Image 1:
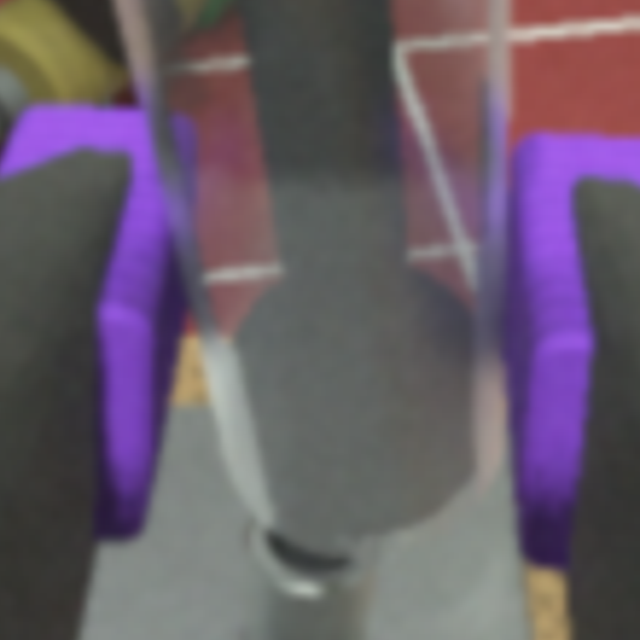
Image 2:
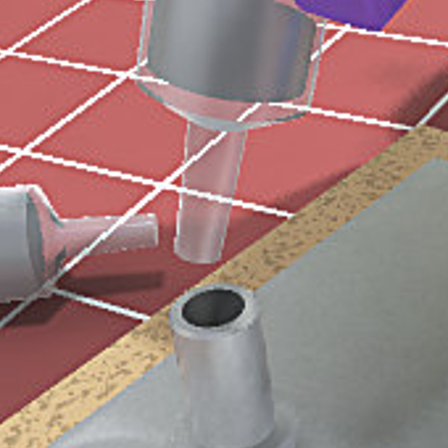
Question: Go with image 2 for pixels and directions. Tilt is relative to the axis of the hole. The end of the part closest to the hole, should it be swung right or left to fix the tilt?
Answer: It should be swung right.

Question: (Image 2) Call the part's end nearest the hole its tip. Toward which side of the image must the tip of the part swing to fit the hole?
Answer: Right

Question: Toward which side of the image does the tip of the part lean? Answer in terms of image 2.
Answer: Left

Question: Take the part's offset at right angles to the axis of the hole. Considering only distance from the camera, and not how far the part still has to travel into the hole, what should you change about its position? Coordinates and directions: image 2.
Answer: Move it closer to the camera

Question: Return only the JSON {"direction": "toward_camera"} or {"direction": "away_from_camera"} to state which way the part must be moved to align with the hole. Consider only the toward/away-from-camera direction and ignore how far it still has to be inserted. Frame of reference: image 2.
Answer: {"direction": "toward_camera"}

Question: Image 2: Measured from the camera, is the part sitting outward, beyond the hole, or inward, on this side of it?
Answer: Outward

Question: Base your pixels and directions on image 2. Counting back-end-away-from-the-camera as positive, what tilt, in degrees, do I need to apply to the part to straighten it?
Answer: -7.4 degrees

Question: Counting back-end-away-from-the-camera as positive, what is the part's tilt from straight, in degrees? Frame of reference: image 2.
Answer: 7.4 degrees

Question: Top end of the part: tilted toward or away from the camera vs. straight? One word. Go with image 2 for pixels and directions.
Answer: away
